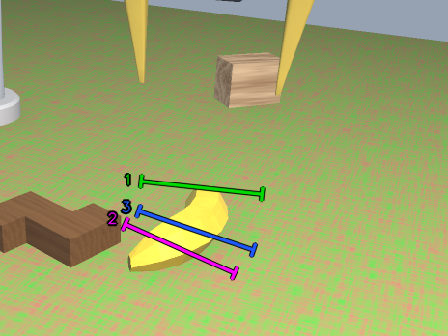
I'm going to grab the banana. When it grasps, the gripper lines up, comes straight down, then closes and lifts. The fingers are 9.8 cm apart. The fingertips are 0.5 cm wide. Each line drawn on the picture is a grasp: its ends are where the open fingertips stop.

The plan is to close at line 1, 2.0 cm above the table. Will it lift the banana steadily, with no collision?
No.
